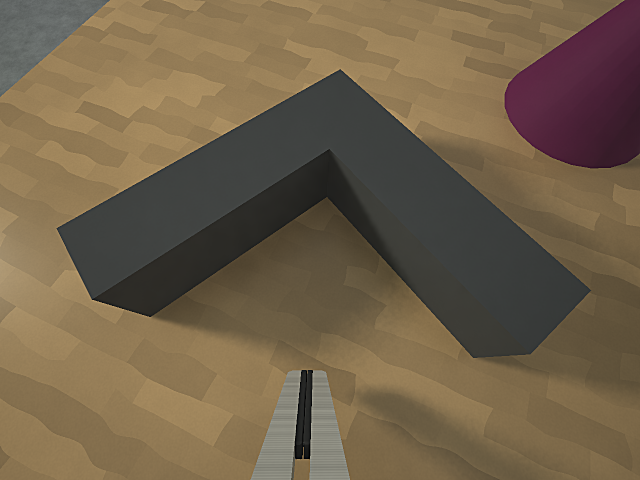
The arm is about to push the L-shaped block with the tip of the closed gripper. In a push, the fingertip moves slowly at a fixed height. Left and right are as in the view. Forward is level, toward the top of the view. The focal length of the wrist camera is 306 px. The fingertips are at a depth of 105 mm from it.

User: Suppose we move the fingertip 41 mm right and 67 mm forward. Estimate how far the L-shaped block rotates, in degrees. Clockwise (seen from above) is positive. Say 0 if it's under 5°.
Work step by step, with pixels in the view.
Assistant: The push goes from (307, 375) to (406, 203).
In the view, it goes mostly up.
The center of mass is at (323, 208). Projected to the push's height, it's at (323, 214).
The push's line passes right of the center of mass.
Pushing up, right of the center of mass, turns it counterclockwise.
Answer: -19
